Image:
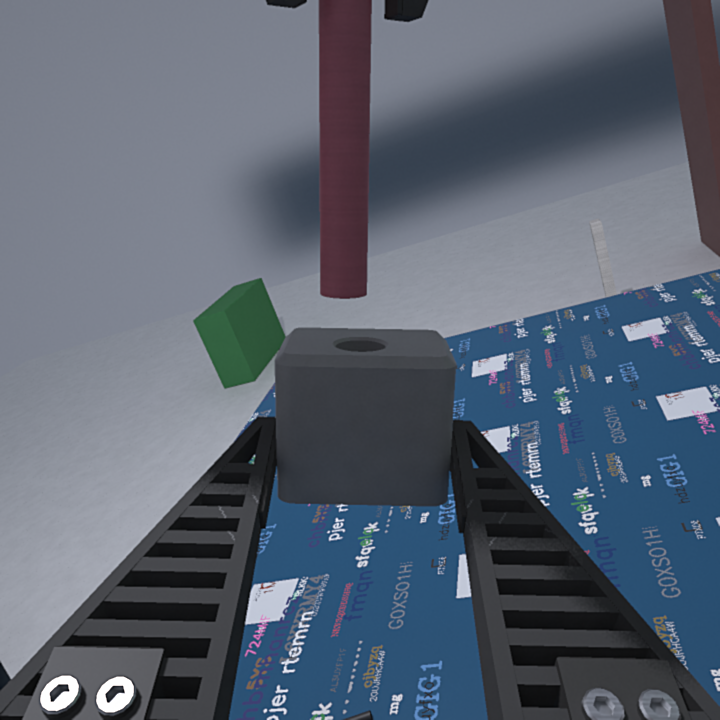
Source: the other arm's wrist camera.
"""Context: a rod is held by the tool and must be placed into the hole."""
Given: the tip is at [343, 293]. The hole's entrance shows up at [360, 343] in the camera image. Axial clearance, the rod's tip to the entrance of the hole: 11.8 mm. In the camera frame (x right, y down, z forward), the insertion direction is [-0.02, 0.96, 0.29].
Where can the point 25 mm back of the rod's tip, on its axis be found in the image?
[344, 174]
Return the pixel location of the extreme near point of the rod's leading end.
[343, 298]
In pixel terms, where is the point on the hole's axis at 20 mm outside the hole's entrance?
[362, 255]
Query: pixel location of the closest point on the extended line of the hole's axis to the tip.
[361, 292]
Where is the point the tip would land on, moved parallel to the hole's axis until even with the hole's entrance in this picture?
[343, 345]
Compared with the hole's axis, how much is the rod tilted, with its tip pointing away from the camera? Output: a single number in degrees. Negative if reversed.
1
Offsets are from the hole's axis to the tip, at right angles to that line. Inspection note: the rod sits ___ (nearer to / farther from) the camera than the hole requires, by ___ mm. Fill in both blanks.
Nearer to, 1.8 mm
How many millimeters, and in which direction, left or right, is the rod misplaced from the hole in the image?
3.9 mm, left
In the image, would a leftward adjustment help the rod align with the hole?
No
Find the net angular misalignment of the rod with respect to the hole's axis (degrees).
1
